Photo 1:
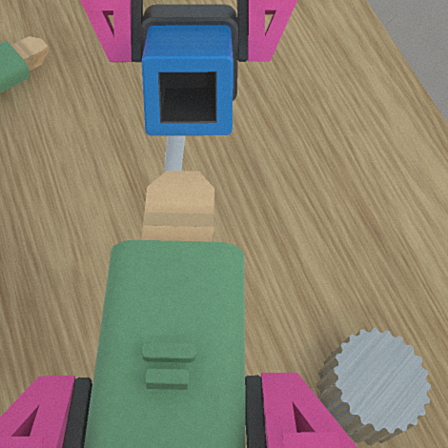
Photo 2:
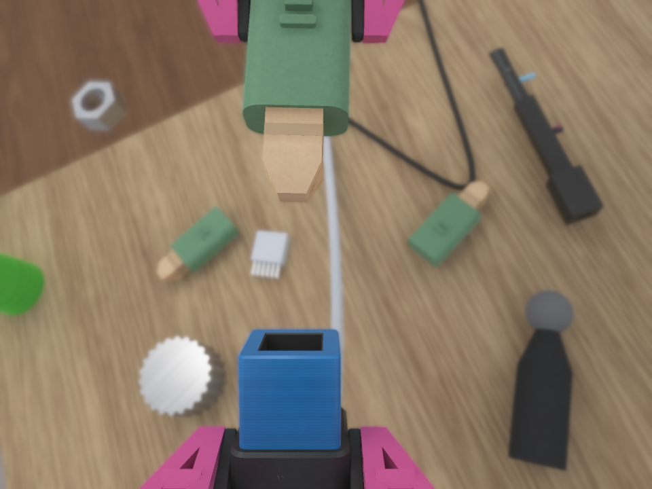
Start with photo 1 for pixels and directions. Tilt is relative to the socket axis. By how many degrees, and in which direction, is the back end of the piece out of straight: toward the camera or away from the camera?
19.8°, away from the camera

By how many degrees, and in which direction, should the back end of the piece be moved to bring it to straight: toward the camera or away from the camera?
19.8°, toward the camera

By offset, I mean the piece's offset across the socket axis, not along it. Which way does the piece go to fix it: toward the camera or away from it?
Toward the camera, 2 mm.

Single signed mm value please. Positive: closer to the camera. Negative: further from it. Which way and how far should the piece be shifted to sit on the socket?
2
